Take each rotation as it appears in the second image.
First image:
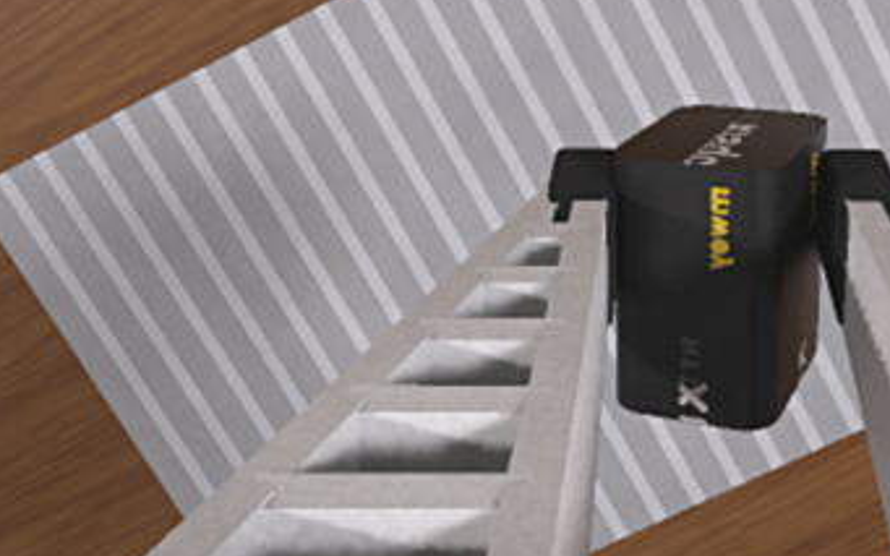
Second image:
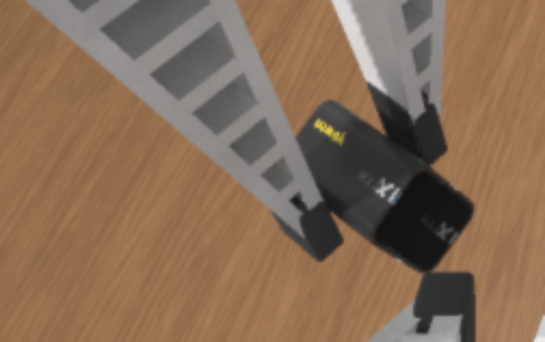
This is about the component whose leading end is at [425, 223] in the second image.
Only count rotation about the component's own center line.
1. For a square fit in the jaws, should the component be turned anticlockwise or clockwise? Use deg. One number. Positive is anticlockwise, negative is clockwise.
-19
